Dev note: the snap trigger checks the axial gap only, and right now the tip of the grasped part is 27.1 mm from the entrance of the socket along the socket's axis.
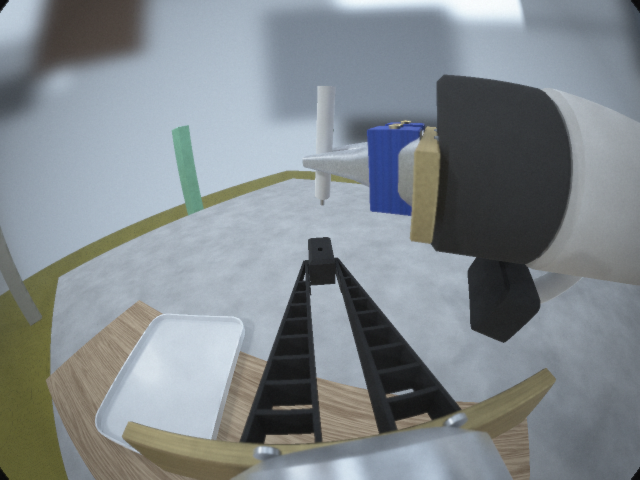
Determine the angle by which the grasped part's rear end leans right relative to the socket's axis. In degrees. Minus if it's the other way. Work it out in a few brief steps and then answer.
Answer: Leading end at [322, 203]
50 mm back along its center line: [325, 103]
If it were straight, that would be at [316, 103]
The difference has a component of 8.7 px right
At about 2.27 px/mm, that's 8.7 / 2.27 = 3.8 mm
Its rear end leans asin(3.8 / 50) = 4° that way, so its leading end points left
=> 4
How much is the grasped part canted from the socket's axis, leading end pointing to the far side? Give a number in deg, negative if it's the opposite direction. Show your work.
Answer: If it were straight, the grasped part would be seen about 69° from end-on
It's seen about 62° from end-on
Its rear end leans 69 - 62 = 7° to the near side, so its leading end points to the far side
=> 7
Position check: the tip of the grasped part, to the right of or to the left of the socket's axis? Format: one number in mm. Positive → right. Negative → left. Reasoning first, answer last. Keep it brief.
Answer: Leading end at [322, 203], socket at [320, 249]
Gap along the axis ≈ 27.1 mm
Pushed straight in, it lands at [324, 249]
Its miss has a component of 3.9 px right
Scale that way ≈ 1.79 px/mm
Offset = 3.9 / 1.79 = 2.2 mm
=> 2.2
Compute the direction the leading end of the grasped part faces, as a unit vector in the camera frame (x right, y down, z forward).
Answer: [-0.03, 0.81, 0.59]
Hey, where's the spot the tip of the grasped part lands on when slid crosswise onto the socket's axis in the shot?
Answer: [317, 204]
